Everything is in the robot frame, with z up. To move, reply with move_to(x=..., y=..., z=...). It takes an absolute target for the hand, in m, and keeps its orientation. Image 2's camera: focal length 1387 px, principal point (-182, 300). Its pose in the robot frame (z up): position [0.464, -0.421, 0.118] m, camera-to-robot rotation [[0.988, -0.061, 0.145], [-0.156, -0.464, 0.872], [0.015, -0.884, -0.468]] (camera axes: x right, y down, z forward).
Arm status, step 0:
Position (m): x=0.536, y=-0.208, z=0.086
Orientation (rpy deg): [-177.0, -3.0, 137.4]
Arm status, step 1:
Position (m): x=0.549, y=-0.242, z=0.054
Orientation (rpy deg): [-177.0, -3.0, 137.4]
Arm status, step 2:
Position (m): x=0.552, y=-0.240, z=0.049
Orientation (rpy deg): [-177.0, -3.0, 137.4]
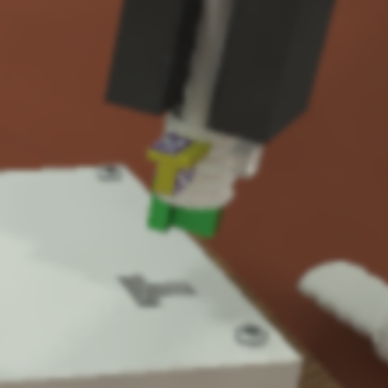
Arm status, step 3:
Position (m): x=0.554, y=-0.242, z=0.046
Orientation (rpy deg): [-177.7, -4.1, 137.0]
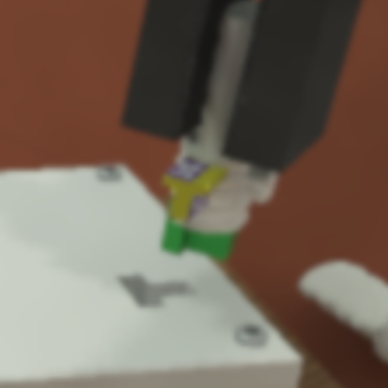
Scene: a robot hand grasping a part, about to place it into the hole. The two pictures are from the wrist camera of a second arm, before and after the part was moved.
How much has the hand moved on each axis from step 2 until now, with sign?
x=0.002, y=-0.002, z=-0.003
